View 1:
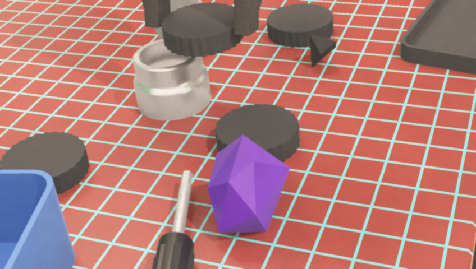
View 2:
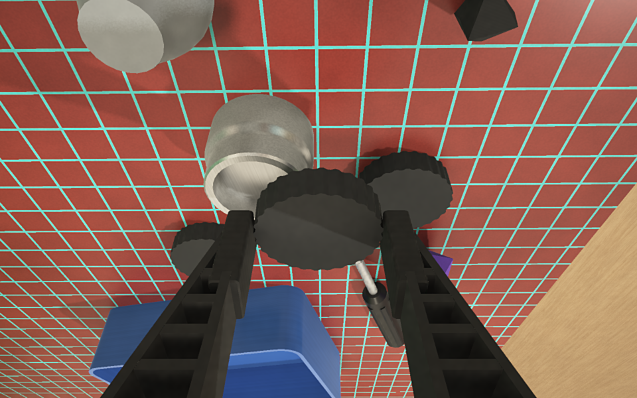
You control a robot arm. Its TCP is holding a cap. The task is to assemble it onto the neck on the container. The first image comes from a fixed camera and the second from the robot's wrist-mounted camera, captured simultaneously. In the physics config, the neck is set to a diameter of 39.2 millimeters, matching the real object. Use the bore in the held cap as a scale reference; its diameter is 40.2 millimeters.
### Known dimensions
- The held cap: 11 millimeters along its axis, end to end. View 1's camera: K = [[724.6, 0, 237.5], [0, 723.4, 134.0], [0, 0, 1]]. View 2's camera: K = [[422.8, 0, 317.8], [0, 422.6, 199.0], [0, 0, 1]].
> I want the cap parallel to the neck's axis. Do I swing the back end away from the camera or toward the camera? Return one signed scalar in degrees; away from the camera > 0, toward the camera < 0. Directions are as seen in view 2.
0
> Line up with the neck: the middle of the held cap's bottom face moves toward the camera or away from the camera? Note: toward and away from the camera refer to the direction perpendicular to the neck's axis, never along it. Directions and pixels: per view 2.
away
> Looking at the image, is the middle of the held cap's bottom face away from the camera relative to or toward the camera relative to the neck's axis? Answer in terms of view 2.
toward
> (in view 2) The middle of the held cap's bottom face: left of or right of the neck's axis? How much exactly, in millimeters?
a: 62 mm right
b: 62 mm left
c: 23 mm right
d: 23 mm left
c
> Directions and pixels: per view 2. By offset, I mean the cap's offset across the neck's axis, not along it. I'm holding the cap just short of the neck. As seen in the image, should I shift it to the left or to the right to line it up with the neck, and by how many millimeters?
To the left, 23 mm
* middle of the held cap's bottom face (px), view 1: (203, 37)
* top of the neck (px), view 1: (166, 53)
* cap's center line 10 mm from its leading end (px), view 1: (201, 21)
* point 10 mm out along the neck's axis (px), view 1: (164, 37)
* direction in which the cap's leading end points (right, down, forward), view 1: [0.09, 0.82, 0.56]
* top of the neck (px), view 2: (255, 191)
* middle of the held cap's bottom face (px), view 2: (318, 211)
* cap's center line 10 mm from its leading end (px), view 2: (318, 233)
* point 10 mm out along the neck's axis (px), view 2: (253, 212)
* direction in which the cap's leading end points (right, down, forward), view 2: [0.00, -0.76, 0.65]
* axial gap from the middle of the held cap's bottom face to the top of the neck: 11 mm
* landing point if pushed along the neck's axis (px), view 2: (318, 188)
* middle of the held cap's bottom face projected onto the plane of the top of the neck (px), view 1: (206, 55)
